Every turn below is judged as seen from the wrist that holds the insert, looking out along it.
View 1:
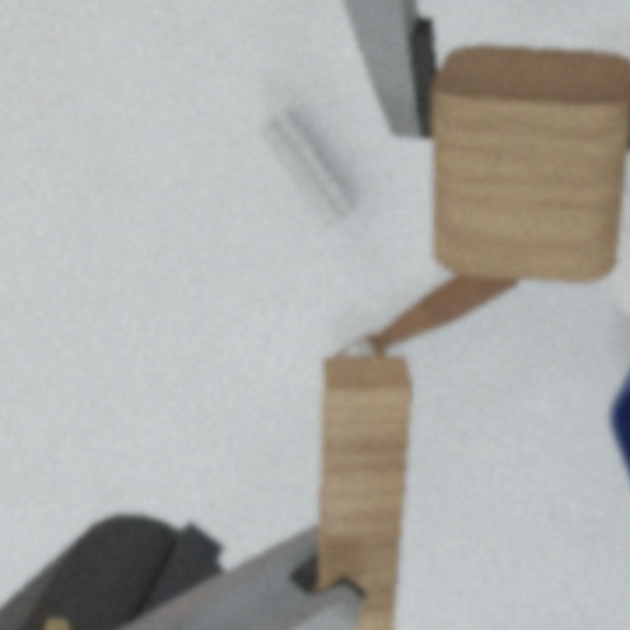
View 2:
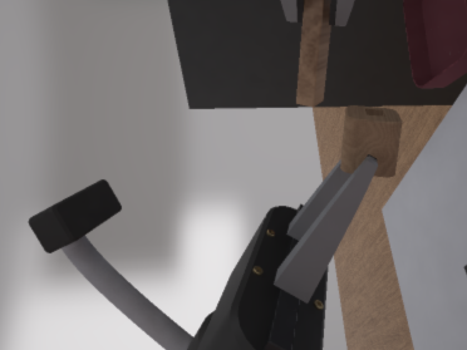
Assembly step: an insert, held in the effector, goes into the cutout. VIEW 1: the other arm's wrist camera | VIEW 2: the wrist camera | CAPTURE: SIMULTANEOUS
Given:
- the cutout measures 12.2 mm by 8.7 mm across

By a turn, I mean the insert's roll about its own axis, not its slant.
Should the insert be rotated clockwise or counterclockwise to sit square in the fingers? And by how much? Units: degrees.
19 degrees counterclockwise

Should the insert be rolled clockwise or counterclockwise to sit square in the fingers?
Counterclockwise
